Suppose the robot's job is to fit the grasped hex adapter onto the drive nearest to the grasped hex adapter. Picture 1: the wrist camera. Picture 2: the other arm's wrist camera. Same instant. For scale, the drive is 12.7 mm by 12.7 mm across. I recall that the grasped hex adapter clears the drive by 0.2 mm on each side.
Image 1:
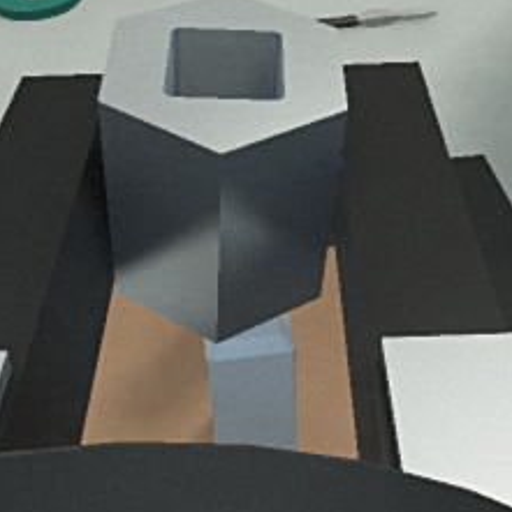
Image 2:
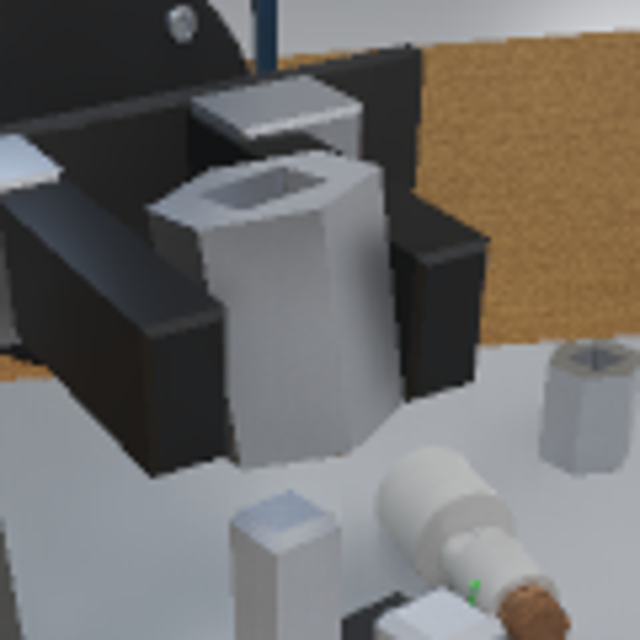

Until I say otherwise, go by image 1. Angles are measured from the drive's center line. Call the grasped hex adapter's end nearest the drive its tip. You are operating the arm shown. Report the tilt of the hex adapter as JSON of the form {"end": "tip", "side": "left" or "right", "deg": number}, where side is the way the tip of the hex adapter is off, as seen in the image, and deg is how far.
{"end": "tip", "side": "left", "deg": 4.3}

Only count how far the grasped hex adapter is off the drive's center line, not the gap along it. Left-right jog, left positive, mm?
-3 mm

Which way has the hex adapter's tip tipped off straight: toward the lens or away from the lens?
Away from the lens, by 6.4°.

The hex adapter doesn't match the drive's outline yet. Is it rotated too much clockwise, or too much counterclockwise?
It's rotated too much clockwise.

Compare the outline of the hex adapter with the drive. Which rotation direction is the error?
Clockwise

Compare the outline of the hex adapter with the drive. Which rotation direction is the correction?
Counterclockwise
